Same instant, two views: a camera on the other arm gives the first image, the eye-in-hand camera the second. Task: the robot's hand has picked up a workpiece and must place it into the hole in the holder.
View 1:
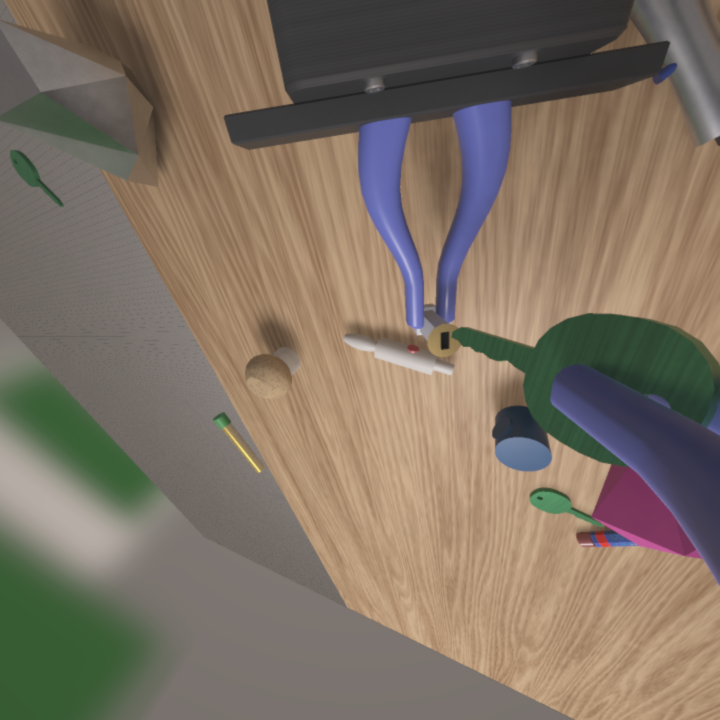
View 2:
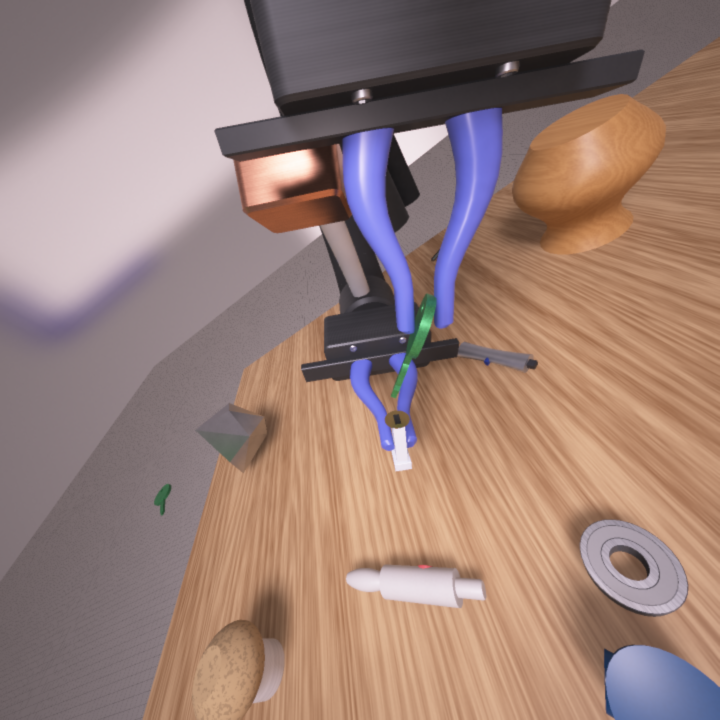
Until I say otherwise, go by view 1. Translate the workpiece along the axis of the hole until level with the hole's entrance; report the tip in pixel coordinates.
(445, 325)

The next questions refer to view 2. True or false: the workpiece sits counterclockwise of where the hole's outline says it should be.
False.

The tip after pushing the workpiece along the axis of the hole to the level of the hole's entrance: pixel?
(395, 411)

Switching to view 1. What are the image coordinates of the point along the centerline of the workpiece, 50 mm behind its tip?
(703, 423)

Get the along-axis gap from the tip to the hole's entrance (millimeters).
9.7 mm

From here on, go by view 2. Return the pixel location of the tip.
(393, 396)

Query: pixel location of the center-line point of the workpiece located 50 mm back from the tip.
(431, 297)

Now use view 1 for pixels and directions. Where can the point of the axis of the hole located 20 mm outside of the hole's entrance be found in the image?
(467, 364)

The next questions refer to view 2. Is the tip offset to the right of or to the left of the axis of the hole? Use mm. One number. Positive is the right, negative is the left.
-0.5

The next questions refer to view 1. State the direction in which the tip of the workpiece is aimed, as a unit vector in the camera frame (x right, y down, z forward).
[-0.39, -0.33, 0.86]

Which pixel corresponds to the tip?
(455, 334)

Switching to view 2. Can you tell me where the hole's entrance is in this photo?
(397, 419)

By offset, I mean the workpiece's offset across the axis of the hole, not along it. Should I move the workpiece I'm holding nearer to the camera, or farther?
I should move it nearer.

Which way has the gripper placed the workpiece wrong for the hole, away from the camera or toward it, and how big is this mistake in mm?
Away from the camera, 5.4 mm.

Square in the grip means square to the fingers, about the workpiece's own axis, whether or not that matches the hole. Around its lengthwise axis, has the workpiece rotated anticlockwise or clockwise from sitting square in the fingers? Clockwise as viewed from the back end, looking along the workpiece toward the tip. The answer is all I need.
Clockwise

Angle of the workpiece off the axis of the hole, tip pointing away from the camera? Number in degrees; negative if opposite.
-2

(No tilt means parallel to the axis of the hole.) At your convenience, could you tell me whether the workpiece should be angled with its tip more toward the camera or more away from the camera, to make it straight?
Away

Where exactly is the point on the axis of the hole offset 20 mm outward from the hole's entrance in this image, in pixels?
(393, 386)

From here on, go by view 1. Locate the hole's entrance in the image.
(444, 340)

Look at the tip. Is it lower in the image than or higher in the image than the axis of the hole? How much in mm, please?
Higher, 5.4 mm

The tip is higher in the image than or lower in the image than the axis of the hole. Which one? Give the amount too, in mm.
Higher, 5.4 mm

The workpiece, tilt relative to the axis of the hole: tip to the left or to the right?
Left

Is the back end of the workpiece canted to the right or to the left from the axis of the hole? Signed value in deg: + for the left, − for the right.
-22
